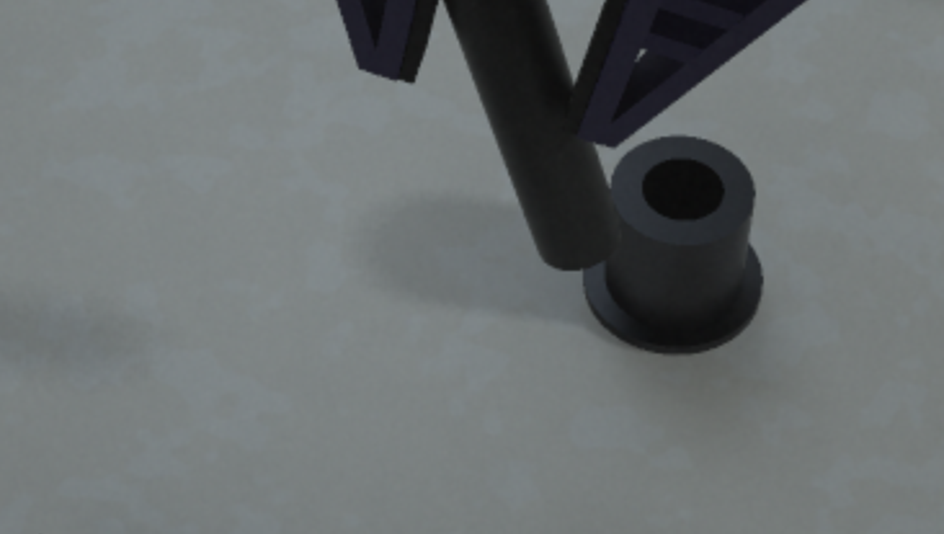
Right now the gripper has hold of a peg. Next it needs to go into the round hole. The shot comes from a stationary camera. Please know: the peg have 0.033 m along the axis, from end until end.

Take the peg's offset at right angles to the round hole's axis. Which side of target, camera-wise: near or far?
Near.
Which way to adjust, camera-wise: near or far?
Far.
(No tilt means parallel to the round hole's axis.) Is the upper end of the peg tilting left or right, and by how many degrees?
Left, 15.7 degrees
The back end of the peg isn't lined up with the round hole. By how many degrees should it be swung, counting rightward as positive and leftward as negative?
+15.7°
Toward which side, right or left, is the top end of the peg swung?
left
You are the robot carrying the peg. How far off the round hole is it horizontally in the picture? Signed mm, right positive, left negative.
-8.6 mm
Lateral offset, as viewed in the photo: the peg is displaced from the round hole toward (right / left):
Left
